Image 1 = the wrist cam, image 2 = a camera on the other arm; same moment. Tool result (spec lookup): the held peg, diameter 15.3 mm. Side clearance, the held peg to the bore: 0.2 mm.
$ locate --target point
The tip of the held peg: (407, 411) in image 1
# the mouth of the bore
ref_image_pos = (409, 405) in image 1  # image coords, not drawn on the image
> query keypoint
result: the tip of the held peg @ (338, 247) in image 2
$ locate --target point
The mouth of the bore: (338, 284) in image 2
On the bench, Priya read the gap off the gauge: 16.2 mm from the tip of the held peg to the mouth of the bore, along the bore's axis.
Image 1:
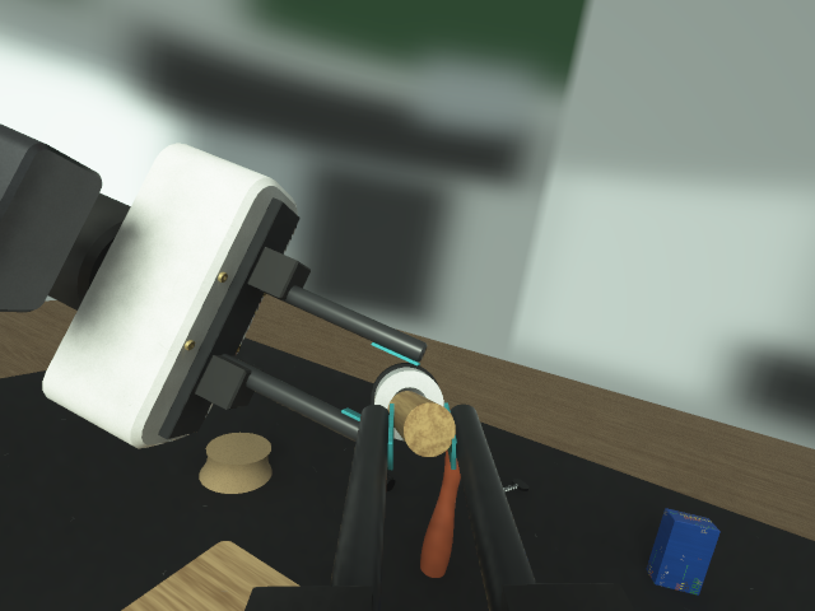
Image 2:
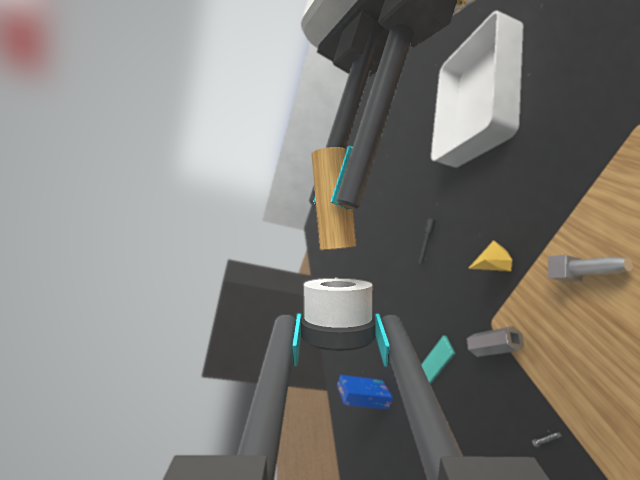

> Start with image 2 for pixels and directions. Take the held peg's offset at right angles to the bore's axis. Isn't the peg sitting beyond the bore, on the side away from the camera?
No

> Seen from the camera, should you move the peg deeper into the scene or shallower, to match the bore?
Deeper

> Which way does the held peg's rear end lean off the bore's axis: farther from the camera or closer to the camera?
farther

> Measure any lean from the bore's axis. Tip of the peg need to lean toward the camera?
No
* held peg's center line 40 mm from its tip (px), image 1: (428, 429)
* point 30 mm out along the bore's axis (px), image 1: (416, 422)
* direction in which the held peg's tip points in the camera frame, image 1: [-0.16, 0.12, 0.98]
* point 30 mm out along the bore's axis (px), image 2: (338, 215)
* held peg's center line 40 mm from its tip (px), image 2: (329, 154)
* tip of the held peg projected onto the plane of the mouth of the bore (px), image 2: (338, 285)
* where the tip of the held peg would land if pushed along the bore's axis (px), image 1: (404, 403)

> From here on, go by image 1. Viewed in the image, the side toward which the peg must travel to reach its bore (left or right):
Right

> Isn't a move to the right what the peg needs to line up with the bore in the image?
Yes
